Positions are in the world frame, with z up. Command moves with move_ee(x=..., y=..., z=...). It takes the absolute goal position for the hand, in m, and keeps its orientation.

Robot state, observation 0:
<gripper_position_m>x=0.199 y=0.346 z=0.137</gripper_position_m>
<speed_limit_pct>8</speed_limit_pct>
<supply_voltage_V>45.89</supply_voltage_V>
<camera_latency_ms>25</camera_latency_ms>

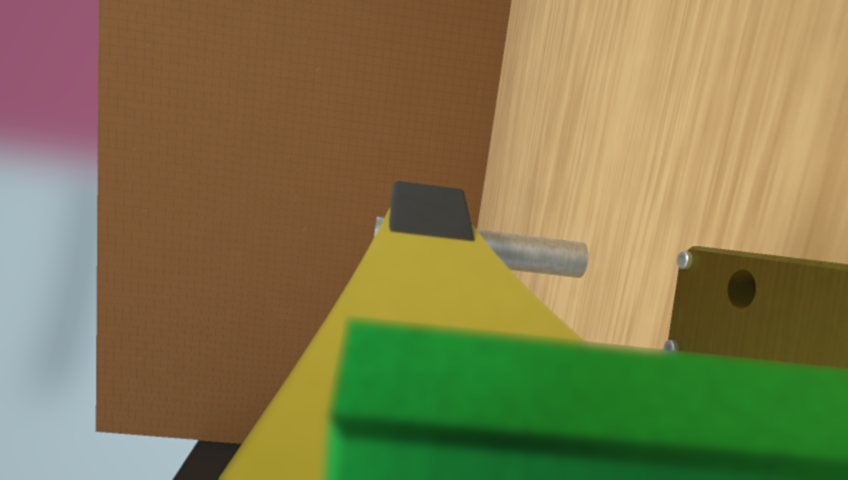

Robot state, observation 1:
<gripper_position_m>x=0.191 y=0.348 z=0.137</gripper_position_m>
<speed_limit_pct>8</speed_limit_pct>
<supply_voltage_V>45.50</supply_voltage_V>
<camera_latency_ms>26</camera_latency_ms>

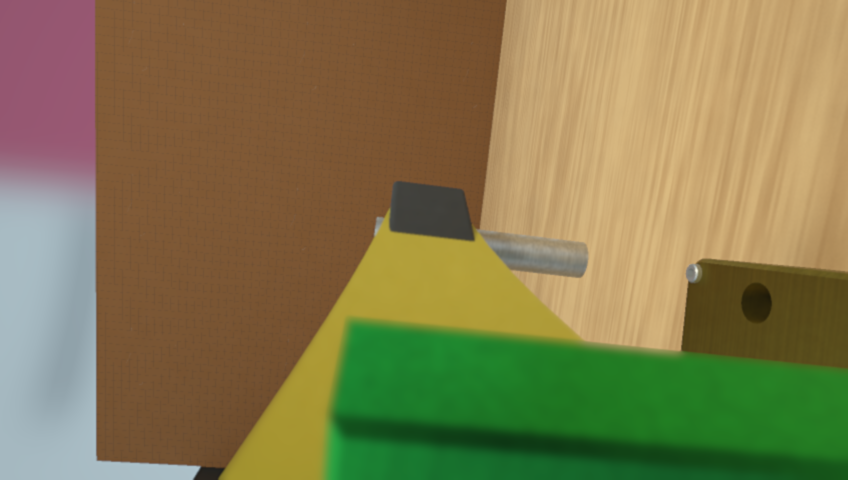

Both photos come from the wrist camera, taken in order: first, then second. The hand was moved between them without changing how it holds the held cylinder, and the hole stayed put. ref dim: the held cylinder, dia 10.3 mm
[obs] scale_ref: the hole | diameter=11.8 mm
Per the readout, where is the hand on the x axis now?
0.191
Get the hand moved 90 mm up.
move_ee(x=0.191, y=0.348, z=0.227)
